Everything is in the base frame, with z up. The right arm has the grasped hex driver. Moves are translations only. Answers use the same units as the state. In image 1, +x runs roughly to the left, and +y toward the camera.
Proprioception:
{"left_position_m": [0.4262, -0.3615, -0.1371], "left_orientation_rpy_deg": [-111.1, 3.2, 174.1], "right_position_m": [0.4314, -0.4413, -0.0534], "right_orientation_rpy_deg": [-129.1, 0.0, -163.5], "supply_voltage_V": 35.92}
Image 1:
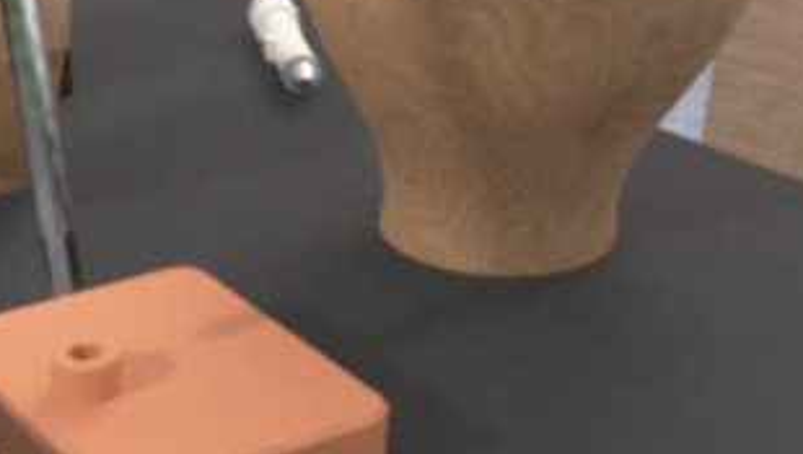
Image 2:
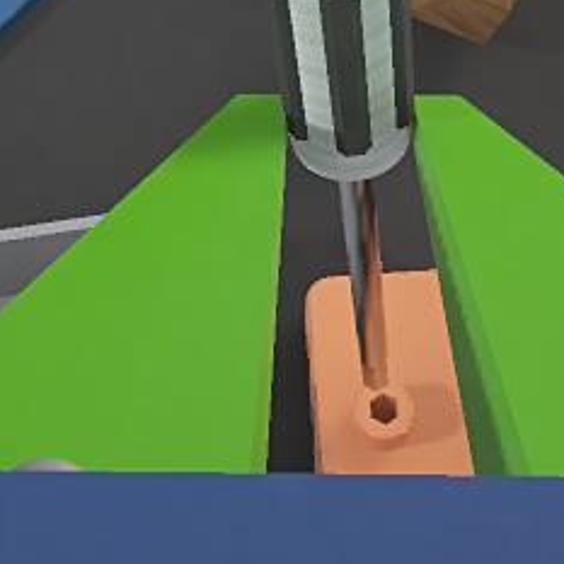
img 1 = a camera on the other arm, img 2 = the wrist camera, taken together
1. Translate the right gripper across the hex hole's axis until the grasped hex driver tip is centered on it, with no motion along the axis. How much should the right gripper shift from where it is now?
[-0.0023, 0.0011, 0.0000]

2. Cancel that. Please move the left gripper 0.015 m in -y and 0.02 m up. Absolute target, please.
[0.4262, -0.3765, -0.1171]
